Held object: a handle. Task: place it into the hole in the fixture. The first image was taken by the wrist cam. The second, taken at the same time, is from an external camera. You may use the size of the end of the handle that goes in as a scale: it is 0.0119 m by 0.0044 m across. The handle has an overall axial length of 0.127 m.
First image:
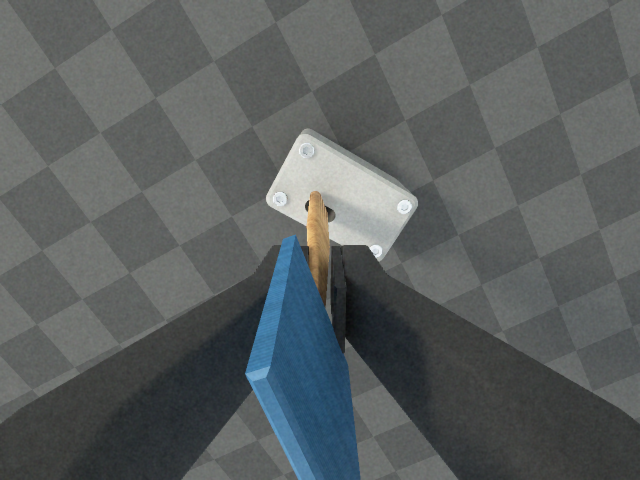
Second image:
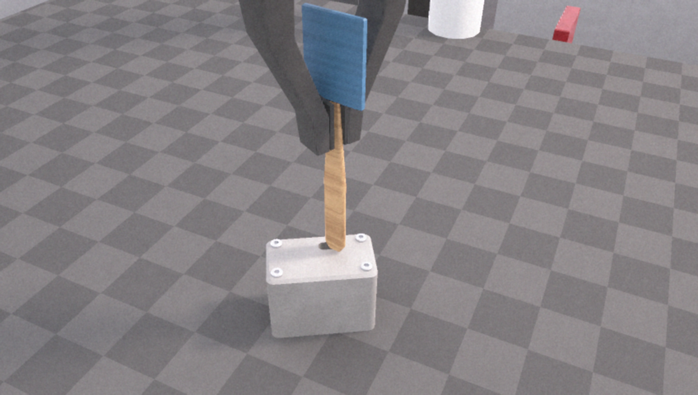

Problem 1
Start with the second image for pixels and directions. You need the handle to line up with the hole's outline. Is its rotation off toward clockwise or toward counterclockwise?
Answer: It's off toward clockwise.
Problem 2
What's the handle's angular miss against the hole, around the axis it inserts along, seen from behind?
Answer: 40 degrees clockwise
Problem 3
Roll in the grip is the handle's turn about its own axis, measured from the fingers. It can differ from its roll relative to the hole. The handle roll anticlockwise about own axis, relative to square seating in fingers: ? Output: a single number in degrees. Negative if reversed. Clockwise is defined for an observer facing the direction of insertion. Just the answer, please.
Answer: 20
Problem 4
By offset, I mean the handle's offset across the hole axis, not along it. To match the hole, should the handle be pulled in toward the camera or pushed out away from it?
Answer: Pushed out
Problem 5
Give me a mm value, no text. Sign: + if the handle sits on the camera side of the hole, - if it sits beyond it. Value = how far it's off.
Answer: 2.5
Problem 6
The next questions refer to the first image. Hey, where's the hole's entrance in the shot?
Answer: (320, 211)
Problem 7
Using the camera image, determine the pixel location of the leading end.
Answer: (318, 202)
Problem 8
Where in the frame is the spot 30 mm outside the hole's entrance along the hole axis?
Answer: (320, 233)
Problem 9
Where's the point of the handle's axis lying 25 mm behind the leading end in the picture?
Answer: (318, 219)
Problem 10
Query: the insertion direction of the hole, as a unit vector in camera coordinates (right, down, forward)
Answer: [0.00, -0.32, 0.95]
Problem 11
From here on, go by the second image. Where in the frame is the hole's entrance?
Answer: (330, 245)
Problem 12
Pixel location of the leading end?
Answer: (335, 248)
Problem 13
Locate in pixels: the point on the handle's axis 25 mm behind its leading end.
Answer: (335, 211)
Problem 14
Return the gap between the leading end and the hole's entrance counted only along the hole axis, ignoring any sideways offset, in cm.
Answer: 0.02
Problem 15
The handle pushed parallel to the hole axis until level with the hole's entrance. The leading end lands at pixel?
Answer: (335, 248)
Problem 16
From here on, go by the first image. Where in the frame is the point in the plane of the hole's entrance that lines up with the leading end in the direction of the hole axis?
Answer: (318, 202)
